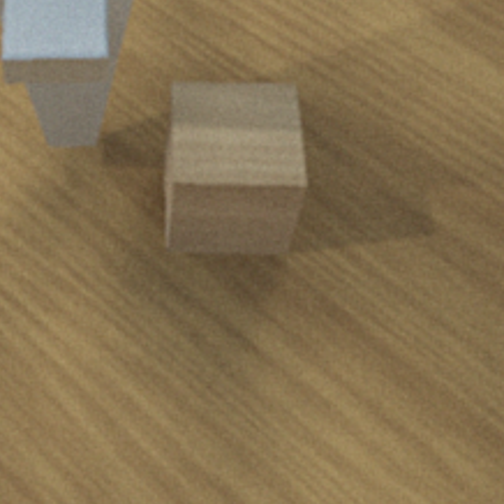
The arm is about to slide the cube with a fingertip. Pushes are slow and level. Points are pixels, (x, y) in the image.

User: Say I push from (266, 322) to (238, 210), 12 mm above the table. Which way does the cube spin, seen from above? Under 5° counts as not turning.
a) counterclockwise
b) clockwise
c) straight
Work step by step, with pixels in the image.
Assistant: In the image, it goes mostly up.
The center of mass is at (230, 169). Projected to the push's height, it's at (229, 174).
The push's line passes through the center of mass.
Pushing up, through the center of mass, slides it with almost no turn.
Answer: c
